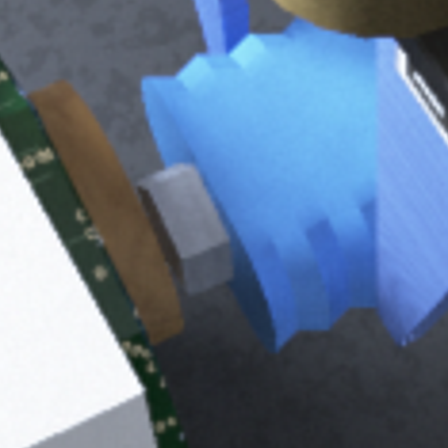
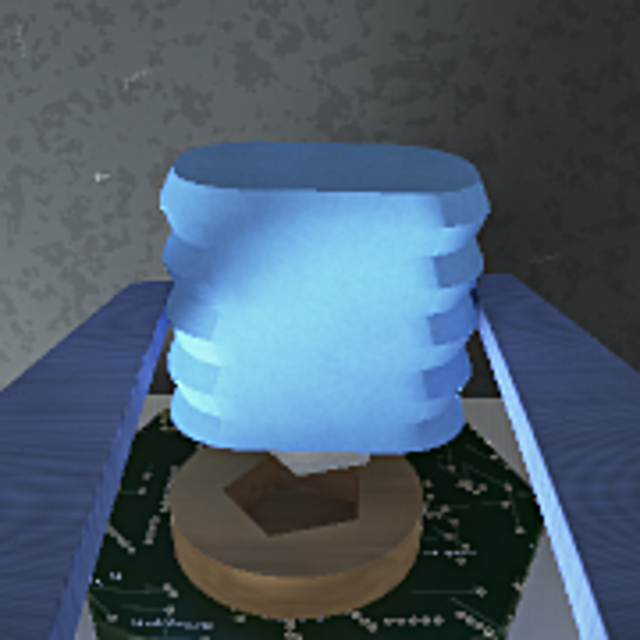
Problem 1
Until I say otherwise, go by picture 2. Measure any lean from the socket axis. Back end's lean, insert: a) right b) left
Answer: a
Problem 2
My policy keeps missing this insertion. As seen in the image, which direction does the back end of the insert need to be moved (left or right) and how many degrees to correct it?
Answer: Left, 2 degrees
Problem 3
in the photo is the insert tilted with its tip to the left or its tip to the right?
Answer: left
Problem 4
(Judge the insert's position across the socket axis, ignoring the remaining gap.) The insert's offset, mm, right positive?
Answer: 3.3 mm
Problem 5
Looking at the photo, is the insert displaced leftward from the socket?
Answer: No
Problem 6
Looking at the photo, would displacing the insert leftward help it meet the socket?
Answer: Yes
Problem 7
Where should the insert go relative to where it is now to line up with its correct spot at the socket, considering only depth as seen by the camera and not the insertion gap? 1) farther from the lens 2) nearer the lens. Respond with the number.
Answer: 2
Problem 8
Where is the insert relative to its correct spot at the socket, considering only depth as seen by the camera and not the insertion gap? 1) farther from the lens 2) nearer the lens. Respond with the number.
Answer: 1
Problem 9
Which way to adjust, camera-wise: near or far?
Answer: Near.
